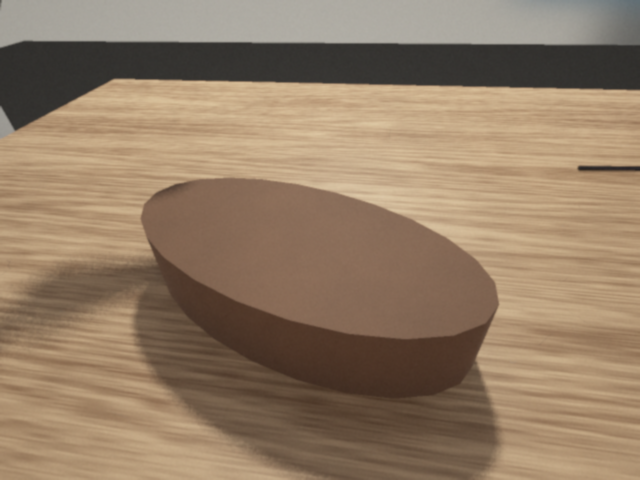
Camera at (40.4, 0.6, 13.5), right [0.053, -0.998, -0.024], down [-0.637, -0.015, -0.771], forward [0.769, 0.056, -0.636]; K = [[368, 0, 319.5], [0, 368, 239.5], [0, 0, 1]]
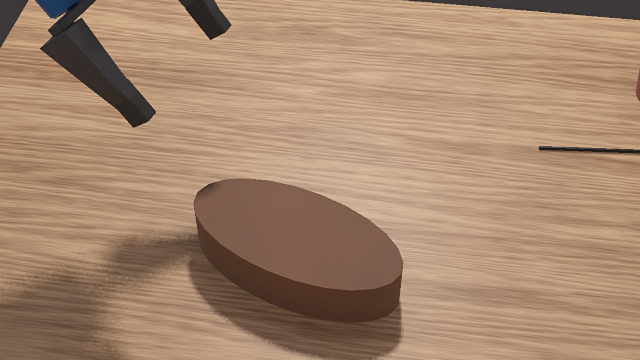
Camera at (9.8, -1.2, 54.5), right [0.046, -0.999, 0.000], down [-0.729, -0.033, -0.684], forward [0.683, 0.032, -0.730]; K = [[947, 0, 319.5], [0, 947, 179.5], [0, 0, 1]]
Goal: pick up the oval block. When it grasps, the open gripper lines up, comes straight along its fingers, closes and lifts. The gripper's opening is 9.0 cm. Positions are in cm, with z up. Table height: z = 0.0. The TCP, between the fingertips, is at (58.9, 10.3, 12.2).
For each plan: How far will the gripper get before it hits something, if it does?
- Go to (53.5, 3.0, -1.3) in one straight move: About 9.7 cm
